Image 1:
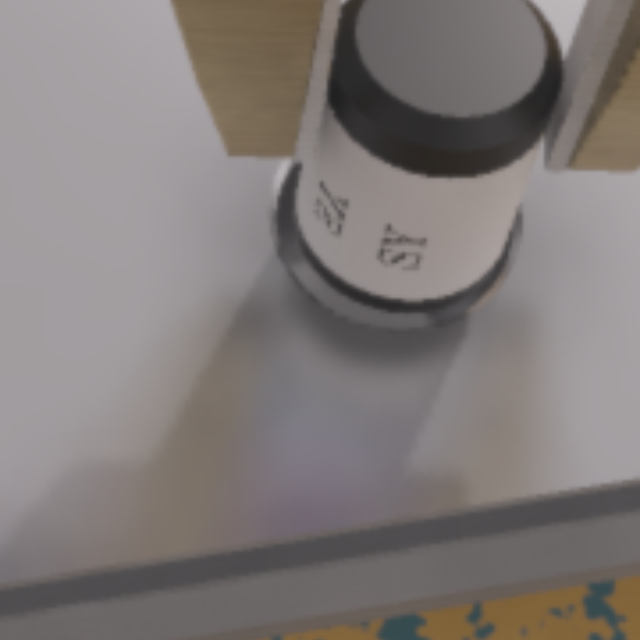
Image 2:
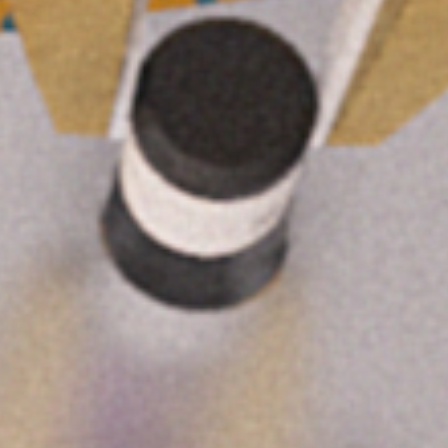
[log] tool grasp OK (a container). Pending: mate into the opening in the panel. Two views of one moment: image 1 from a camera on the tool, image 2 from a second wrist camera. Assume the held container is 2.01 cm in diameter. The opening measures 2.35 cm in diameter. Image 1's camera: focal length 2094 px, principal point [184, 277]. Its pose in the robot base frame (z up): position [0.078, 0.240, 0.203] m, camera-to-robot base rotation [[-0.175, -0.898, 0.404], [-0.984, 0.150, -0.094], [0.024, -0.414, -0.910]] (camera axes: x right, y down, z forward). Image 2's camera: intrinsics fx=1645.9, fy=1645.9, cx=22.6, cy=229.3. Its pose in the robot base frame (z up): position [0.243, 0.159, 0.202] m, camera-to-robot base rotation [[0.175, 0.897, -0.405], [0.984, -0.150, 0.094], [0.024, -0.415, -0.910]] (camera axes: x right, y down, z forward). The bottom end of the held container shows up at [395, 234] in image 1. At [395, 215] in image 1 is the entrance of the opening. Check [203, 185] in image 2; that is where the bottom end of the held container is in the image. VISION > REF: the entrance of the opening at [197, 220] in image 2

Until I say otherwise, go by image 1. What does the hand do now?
Swing the container's back end 8.1° closer to the camera, pivoting on its lower end. Move the container 3.5 mm farther from the camera. Then guide it straight in.
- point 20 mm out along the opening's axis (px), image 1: [421, 117]
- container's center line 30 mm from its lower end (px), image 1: [450, 39]
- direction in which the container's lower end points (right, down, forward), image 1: [-0.07, 0.53, 0.84]
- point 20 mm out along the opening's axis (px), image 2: [219, 145]
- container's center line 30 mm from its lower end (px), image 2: [226, 95]
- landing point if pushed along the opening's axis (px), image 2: [200, 195]
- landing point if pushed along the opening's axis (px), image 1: [391, 247]
